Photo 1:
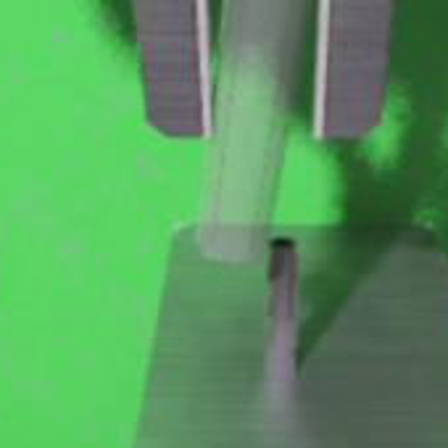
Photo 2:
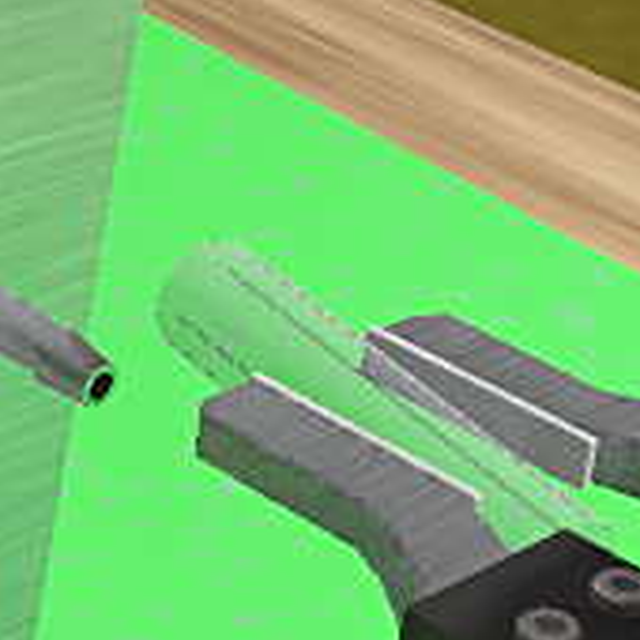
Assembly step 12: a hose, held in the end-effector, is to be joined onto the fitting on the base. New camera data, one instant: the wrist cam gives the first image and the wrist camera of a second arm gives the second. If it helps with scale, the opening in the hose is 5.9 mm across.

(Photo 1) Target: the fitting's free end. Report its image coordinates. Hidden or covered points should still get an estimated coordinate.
(282, 242)
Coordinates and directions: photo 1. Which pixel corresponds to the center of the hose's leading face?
(231, 248)
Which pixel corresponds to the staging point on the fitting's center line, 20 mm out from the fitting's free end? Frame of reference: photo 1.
(284, 95)
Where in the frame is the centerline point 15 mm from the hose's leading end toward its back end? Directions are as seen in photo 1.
(247, 136)
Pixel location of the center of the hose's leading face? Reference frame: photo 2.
(203, 293)
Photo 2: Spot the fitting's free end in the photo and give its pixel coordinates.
(100, 386)
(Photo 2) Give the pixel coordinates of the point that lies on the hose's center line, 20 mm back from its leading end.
(350, 410)
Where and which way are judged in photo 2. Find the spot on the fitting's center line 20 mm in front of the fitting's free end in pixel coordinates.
(271, 502)
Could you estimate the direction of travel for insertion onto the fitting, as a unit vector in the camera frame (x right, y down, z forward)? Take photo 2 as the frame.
[-0.69, -0.49, 0.54]
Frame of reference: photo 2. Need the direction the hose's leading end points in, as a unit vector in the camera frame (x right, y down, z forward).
[-0.55, -0.51, 0.66]
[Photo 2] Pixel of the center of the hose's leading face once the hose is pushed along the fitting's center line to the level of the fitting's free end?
(179, 278)
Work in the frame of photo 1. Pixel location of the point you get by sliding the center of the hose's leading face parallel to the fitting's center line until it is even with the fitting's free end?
(231, 267)
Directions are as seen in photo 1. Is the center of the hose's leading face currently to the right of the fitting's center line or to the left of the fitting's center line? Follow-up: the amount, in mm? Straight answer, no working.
8 mm left
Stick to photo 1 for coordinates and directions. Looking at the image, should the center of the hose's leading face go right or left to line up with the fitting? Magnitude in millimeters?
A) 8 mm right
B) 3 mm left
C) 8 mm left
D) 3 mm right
A
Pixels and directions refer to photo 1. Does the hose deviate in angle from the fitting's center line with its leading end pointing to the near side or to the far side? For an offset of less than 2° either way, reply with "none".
none
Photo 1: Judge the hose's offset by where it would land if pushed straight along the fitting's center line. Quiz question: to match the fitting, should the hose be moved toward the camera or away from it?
Away from it
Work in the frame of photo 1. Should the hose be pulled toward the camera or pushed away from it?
pushed
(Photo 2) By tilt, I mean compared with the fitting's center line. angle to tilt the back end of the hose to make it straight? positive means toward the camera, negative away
-9°
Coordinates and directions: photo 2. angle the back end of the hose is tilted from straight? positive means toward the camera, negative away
+9°
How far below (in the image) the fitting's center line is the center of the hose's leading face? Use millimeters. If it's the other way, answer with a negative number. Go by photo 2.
-11
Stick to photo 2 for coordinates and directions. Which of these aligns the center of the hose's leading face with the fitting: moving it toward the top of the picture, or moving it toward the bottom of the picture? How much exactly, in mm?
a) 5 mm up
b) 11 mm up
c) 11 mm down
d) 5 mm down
c
